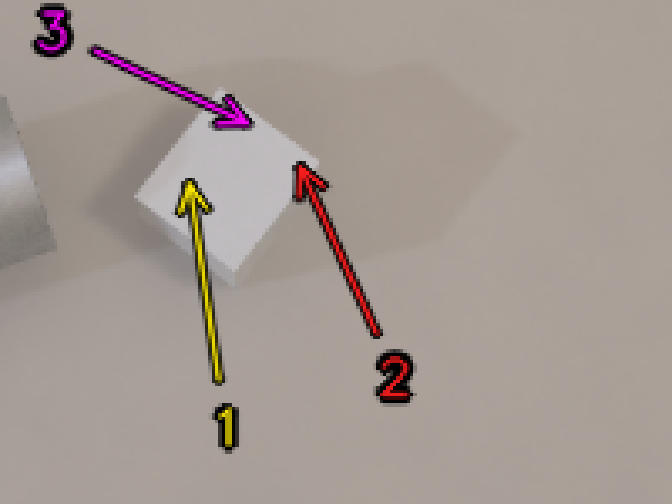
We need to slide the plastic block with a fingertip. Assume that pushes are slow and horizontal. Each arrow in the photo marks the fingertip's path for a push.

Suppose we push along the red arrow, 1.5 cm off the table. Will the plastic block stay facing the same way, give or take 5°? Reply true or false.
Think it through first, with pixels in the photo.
The push goes from (376, 334) to (300, 167).
In the photo, it goes mostly up.
The center of mass is at (228, 189). Projected to the push's height, it's at (227, 184).
The push's line passes right of the center of mass.
Pushing up, right of the center of mass, turns it counterclockwise.
Answer: false
